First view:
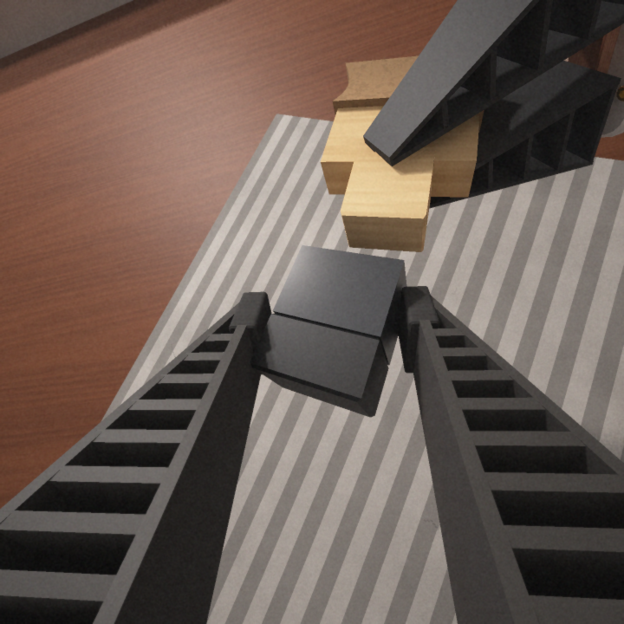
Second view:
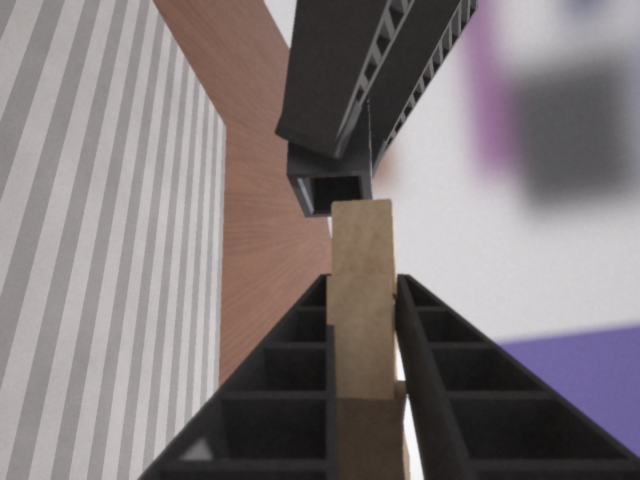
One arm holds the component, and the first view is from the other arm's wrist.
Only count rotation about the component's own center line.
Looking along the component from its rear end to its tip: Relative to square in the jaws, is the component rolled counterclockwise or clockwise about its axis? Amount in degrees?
counterclockwise, 10°

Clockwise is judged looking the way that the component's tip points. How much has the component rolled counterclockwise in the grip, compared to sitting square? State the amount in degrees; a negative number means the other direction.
10

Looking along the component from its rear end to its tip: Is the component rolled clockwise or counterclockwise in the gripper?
counterclockwise

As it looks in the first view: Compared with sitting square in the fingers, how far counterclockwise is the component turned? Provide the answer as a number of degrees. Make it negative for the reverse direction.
-10

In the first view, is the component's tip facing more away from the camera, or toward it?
toward
